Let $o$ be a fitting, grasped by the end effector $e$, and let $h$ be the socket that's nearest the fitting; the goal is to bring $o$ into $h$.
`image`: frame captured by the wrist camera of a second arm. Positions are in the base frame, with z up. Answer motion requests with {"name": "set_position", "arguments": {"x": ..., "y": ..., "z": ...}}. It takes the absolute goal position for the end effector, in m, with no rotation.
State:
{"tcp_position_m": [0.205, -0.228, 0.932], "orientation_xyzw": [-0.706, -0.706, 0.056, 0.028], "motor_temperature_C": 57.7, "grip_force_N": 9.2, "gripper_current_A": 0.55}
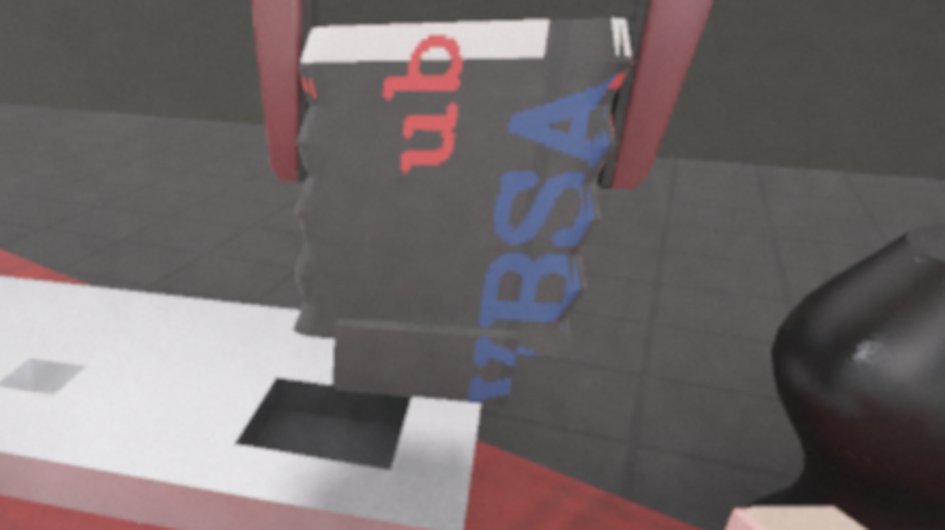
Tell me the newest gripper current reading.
0.55 A

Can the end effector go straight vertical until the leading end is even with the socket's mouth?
{"name": "set_position", "arguments": {"x": 0.205, "y": -0.228, "z": 0.922}}

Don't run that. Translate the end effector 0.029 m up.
{"name": "set_position", "arguments": {"x": 0.205, "y": -0.228, "z": 0.961}}
